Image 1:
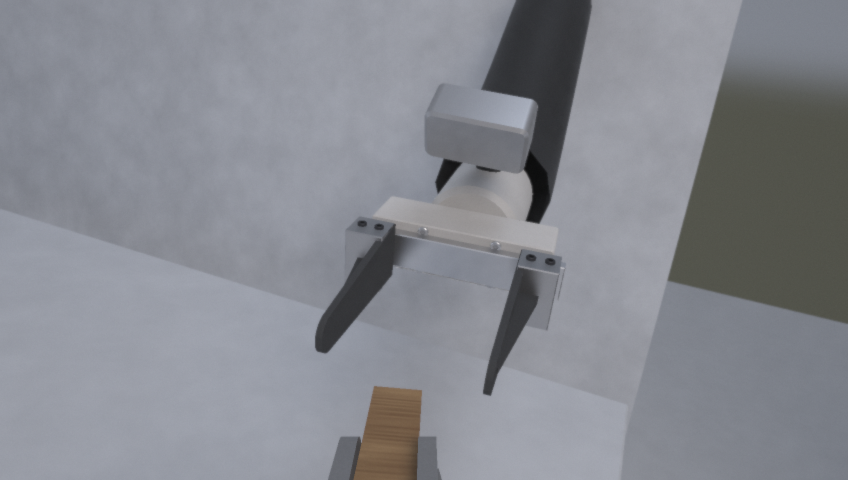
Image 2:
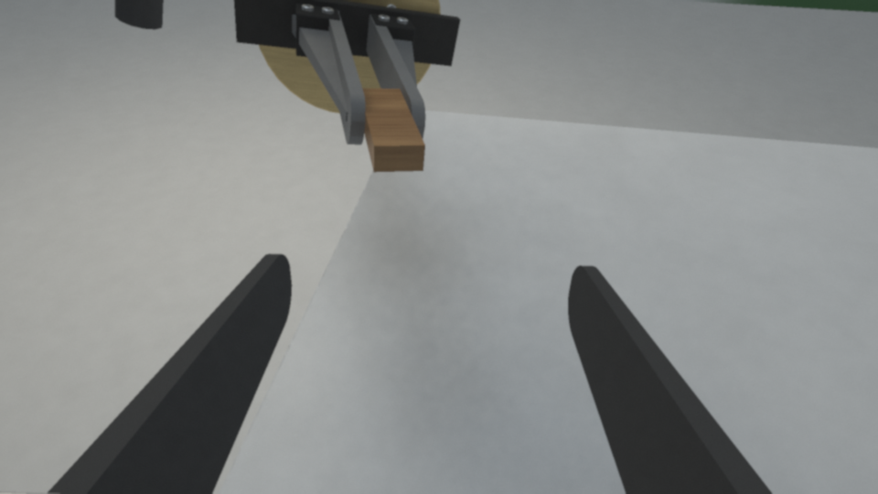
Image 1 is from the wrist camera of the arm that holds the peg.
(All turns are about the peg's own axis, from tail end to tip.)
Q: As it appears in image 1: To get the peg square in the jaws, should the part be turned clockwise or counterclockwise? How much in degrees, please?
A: 5 degrees counterclockwise
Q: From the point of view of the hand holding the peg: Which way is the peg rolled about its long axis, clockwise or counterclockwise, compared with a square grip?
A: clockwise
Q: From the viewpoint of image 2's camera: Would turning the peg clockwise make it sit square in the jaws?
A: yes
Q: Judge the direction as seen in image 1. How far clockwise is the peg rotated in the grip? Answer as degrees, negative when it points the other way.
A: 5
